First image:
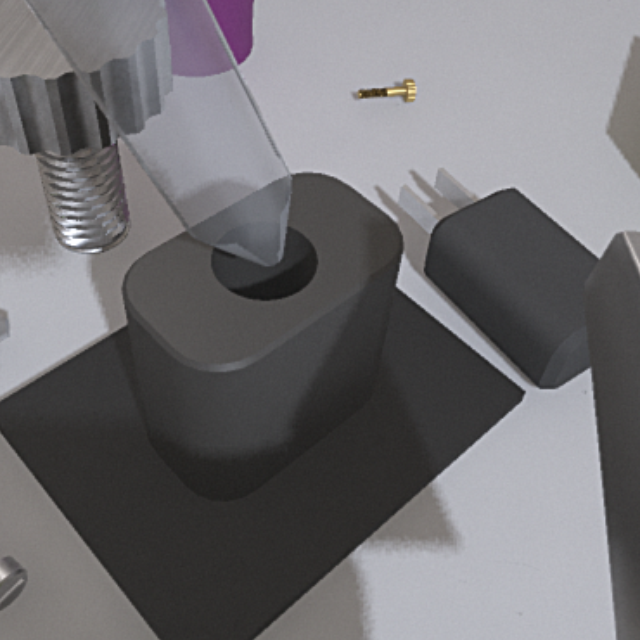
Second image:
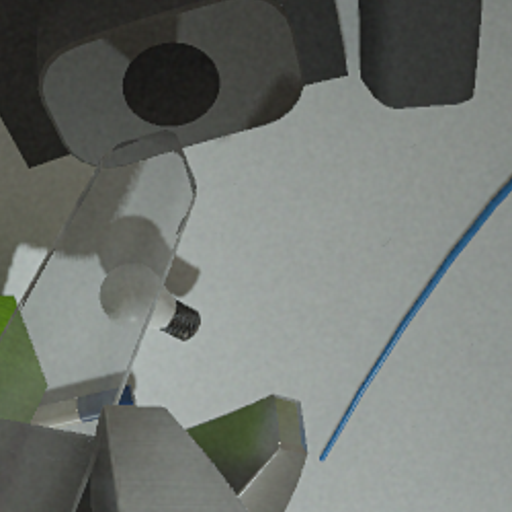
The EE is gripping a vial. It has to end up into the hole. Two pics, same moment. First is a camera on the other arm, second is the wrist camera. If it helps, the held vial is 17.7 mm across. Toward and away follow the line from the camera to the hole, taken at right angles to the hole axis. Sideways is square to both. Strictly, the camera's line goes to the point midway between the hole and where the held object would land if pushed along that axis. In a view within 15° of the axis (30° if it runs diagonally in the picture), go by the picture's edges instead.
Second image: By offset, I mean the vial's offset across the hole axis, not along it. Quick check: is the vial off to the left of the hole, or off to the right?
It's off to the left.
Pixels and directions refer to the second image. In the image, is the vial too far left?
Yes
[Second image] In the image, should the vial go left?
No
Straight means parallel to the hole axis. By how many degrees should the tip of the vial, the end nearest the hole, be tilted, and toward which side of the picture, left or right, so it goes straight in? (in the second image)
20.1° to the left
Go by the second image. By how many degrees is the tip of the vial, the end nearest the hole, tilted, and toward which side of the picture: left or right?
20.1° to the right
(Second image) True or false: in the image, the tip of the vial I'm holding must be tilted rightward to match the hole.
False
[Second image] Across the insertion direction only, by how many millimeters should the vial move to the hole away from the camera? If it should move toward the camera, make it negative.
-6.2 mm
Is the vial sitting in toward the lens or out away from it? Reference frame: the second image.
out
